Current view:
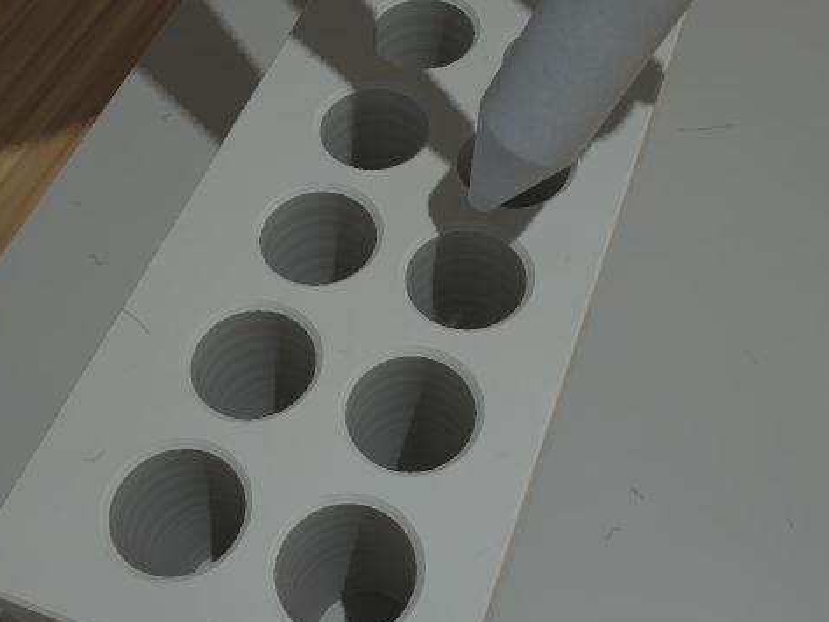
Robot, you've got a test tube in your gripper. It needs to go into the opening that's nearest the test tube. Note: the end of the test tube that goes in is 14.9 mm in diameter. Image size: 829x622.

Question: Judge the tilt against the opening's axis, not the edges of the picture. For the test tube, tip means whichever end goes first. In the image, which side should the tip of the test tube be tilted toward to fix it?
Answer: Right

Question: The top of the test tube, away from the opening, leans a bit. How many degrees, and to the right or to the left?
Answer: 26° to the right

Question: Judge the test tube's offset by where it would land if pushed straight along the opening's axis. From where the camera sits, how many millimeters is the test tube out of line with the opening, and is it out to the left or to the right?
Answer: 1.3 mm, to the right

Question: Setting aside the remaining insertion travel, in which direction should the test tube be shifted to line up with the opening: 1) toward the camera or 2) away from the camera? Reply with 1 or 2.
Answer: 1

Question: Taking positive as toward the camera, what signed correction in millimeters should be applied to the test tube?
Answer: +7.2 mm

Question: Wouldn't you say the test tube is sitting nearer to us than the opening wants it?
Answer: No

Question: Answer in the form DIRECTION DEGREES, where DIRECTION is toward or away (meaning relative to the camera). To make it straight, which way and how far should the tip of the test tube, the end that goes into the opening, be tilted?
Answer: away 14
